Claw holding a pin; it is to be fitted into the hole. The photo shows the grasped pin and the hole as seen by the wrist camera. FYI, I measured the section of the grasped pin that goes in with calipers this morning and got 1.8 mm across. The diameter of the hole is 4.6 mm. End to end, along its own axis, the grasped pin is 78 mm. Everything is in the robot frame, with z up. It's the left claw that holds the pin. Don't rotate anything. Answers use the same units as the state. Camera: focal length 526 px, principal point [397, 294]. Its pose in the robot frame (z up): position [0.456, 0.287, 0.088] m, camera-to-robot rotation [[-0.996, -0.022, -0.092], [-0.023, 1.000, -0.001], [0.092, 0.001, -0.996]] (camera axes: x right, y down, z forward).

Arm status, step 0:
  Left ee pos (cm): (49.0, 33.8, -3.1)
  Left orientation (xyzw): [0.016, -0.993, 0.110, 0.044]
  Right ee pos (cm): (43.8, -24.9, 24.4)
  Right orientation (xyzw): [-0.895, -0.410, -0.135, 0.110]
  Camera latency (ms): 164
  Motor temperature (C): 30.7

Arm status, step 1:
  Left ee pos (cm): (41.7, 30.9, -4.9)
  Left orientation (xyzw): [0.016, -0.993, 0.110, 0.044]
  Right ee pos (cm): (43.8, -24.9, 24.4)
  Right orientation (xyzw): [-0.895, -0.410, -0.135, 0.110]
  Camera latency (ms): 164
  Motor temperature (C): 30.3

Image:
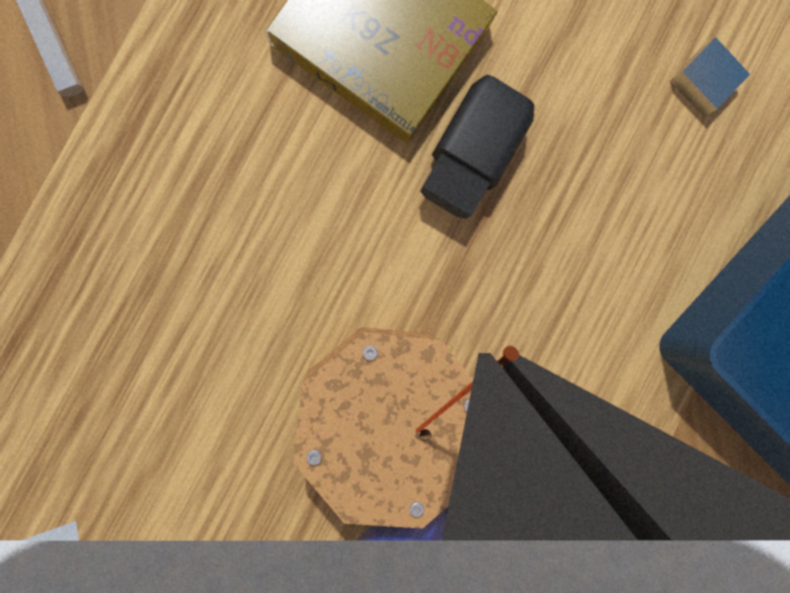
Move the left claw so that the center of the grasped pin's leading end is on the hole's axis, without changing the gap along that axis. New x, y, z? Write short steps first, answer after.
Now at (41.7, 30.9, -4.9)
Move by (-0.4, 0.2, 0.0)
x: 41.7 - 0.4 = 41.3
y: 30.9 + 0.2 = 31.1
z: -4.9 + 0.0 = -4.9
Final answer: (41.3, 31.1, -4.9)

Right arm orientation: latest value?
[-0.895, -0.410, -0.135, 0.110]

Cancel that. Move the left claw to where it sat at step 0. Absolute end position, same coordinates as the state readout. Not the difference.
(49.0, 33.8, -3.1)
